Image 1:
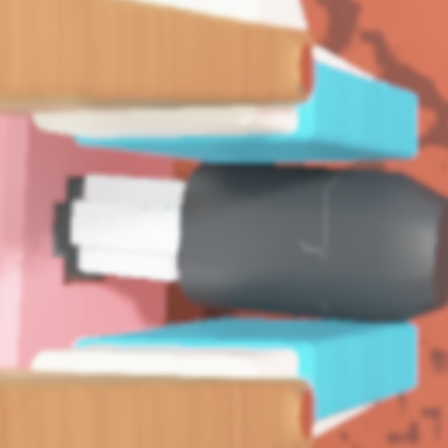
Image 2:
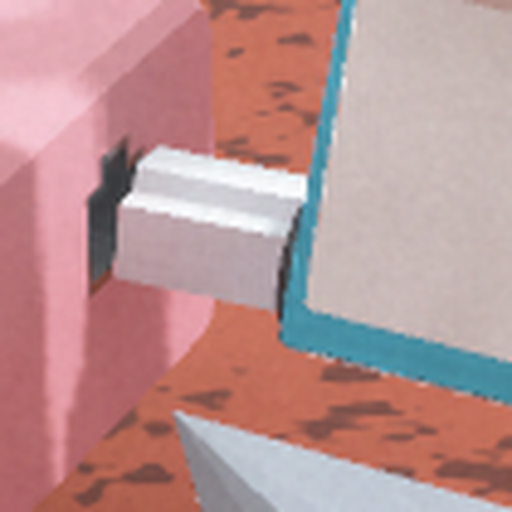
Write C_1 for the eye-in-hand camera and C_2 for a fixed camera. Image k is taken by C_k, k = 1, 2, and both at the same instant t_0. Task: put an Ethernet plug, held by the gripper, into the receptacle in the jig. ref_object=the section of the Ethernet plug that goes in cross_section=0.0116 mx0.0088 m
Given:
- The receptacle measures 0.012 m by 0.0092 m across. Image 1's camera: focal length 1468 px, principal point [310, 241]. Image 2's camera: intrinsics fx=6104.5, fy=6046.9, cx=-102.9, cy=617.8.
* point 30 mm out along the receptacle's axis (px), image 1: [289, 245]
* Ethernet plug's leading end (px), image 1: [96, 222]

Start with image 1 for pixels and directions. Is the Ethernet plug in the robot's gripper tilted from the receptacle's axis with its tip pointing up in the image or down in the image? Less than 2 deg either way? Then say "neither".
neither
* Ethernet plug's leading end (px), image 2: [139, 217]
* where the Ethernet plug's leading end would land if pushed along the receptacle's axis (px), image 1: [86, 221]
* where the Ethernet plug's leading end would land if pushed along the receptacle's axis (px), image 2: [120, 215]
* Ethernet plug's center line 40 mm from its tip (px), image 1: [392, 249]
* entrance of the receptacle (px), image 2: [116, 220]

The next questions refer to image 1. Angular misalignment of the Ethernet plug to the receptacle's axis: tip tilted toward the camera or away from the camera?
toward
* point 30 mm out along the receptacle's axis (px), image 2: [467, 254]
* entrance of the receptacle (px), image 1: [86, 230]
